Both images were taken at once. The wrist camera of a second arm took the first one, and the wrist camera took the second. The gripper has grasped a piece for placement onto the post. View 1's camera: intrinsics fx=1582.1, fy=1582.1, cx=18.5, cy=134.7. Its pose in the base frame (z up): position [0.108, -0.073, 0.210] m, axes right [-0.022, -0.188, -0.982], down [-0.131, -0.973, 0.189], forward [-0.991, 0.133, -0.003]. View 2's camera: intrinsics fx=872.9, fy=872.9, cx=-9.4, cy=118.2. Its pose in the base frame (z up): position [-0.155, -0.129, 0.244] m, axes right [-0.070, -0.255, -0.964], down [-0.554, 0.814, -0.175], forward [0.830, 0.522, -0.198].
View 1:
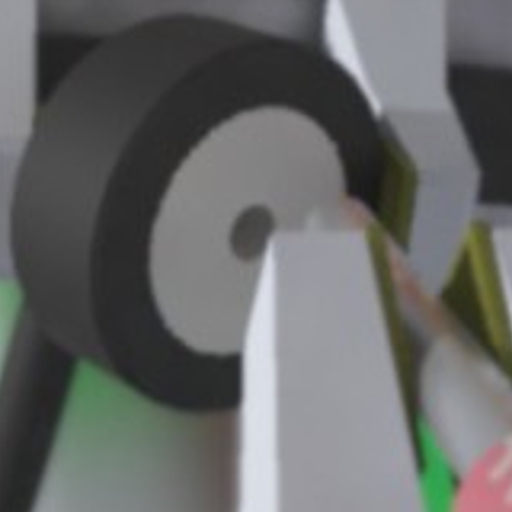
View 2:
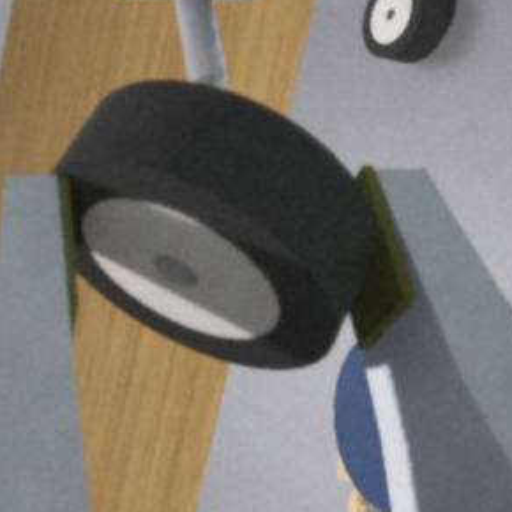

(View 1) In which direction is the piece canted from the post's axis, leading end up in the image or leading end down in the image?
down
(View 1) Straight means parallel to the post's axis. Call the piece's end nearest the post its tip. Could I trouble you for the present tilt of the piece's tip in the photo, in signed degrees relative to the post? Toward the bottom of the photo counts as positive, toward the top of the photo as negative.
+3°
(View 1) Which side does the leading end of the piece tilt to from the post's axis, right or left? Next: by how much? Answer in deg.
33° right
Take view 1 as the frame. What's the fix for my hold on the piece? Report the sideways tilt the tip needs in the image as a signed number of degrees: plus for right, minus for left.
-33°
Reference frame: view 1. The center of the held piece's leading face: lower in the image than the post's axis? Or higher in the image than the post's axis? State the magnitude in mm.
7.5 mm lower
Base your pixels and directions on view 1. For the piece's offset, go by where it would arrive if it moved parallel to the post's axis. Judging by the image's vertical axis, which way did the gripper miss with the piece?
Down
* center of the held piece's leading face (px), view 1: (252, 233)
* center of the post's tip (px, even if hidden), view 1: (336, 225)
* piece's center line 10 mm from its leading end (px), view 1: (192, 206)
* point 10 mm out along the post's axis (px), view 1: (314, 196)
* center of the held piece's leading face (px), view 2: (223, 186)
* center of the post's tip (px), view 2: (210, 92)
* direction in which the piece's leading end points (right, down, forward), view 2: [0.54, -0.69, 0.48]
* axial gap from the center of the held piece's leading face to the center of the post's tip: 22.4 mm
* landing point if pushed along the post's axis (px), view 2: (199, 62)
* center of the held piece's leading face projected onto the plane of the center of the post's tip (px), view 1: (290, 303)
